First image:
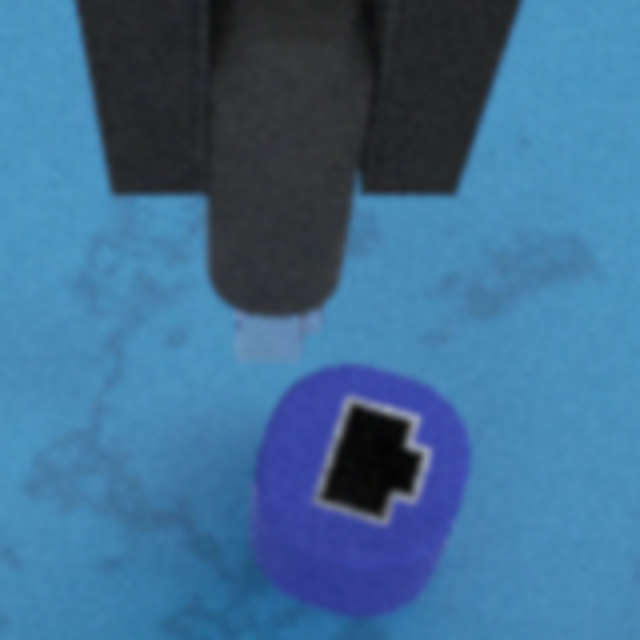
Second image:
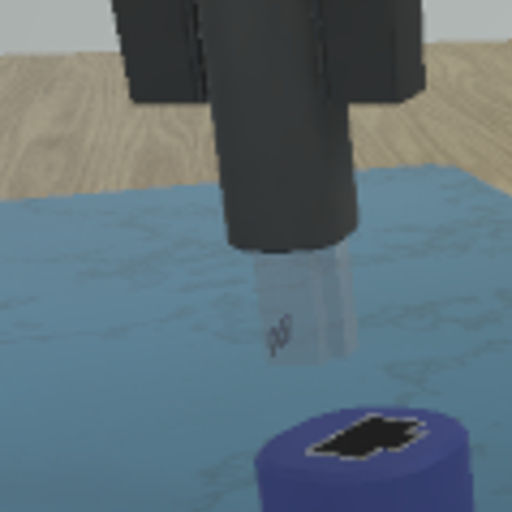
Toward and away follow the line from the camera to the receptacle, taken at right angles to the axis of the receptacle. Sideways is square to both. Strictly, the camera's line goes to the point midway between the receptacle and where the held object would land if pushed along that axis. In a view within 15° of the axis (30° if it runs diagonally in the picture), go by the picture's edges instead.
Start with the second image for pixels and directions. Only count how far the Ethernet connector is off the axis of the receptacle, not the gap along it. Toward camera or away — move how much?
16.9 mm toward the camera.

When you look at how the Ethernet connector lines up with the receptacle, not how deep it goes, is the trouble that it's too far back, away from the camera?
Yes

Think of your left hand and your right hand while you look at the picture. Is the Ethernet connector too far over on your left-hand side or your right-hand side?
It's too far over on the left-hand side.
